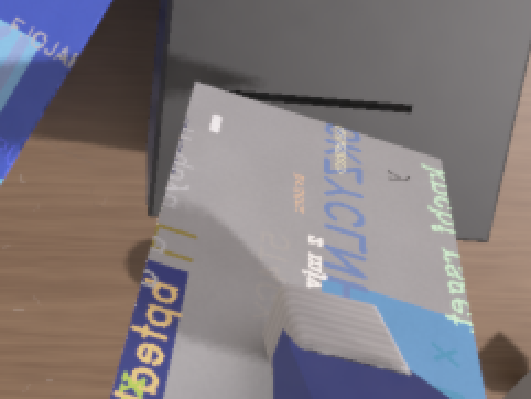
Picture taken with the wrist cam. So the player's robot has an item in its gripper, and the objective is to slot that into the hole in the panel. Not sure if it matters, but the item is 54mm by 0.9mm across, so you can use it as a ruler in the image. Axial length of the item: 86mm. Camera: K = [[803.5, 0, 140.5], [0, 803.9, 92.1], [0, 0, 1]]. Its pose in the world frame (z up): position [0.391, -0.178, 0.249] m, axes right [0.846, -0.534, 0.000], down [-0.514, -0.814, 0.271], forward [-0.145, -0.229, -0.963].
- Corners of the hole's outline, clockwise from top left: (198, 87), (412, 104), (410, 113), (197, 96)
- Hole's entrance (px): (305, 100)
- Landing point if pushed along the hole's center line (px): (287, 78)
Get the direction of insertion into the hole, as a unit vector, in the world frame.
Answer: [0.00, 0.00, -1.00]
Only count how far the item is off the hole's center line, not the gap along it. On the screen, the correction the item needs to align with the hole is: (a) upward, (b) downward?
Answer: (b) downward
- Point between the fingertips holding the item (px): (302, 366)
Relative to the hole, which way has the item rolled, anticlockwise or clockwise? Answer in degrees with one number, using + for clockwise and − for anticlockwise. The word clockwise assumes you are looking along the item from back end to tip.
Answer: 11
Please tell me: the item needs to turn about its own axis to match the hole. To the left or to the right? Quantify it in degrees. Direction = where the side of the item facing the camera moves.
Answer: Left, 11°
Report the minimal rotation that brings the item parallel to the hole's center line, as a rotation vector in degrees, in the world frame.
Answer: [-8, 19, 0]
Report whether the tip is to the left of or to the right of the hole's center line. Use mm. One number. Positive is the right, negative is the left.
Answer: -4.7
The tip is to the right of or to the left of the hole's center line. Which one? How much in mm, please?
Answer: Left, 4.7 mm
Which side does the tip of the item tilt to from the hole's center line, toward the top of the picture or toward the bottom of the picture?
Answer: Up
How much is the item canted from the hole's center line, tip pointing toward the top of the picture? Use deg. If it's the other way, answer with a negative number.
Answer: 17
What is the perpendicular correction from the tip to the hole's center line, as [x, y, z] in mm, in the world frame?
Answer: [1.0, -7.3, 0.0]
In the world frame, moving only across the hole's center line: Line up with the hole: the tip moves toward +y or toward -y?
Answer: -y
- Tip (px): (316, 121)
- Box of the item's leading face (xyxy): [200, 83, 434, 159]
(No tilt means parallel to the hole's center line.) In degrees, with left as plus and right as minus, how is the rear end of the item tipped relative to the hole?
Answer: +11°
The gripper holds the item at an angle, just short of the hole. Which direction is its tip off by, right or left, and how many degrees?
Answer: Right, 11 degrees
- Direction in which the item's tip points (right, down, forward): [0.20, -0.53, 0.83]
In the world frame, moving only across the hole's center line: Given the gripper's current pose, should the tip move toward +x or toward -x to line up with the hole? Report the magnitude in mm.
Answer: +x, 1.0 mm
